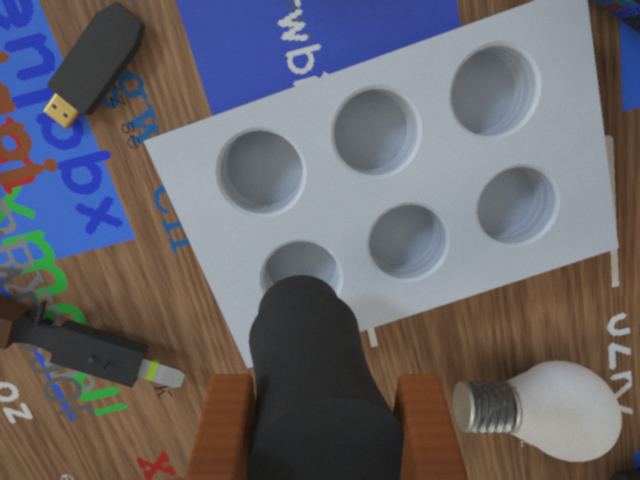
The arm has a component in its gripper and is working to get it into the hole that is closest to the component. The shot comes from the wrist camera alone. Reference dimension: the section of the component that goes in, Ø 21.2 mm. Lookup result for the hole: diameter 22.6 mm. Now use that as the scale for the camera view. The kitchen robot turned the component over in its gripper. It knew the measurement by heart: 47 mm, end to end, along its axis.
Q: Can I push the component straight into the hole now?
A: Not yet. Swing the component's tail end 6° left and 4° toward the camera, pivoting on its leading end. Move the component 0.8 mm right and 2.1 mm toward the camera. Then slide it straight in.
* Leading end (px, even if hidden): (299, 310)
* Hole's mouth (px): (301, 279)
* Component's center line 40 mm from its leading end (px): (322, 428)
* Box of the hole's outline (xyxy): [263, 242, 340, 314]
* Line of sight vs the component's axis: 31°
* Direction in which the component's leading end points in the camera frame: [-0.14, -0.36, 0.92]
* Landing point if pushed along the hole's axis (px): (299, 285)
